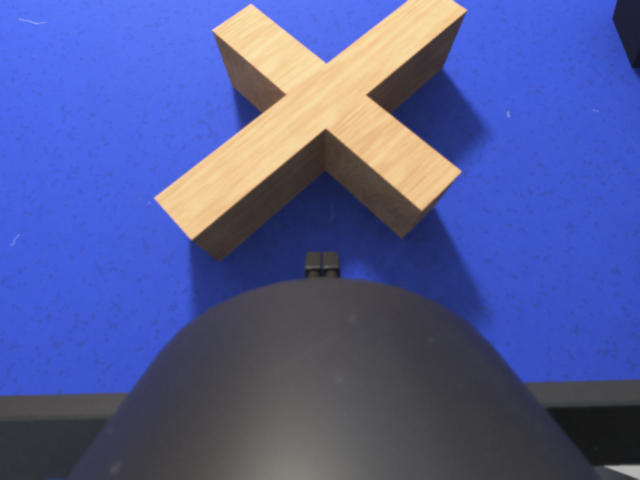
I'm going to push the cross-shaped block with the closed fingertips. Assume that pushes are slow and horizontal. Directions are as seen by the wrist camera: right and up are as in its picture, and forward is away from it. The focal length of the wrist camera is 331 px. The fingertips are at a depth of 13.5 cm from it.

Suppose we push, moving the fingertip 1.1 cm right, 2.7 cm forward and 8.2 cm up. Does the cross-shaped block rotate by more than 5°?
Yes.

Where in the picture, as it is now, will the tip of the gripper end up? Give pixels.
[344, 97]

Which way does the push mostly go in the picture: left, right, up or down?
up

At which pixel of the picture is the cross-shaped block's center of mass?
[326, 120]

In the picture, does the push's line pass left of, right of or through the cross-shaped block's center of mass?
Right of it
